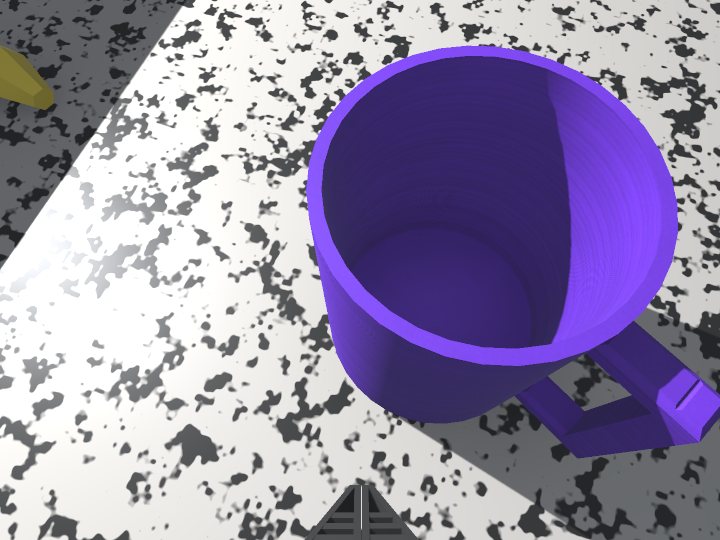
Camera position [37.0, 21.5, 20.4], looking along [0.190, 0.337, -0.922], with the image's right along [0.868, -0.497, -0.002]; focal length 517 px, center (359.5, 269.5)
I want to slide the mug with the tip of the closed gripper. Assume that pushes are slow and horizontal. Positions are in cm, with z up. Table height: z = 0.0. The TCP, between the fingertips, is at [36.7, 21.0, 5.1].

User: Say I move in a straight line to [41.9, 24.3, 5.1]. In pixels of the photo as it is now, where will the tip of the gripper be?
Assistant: [454, 315]

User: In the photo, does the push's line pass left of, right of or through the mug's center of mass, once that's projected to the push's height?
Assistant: Through it

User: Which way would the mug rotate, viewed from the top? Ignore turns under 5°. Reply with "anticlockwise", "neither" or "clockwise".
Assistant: neither
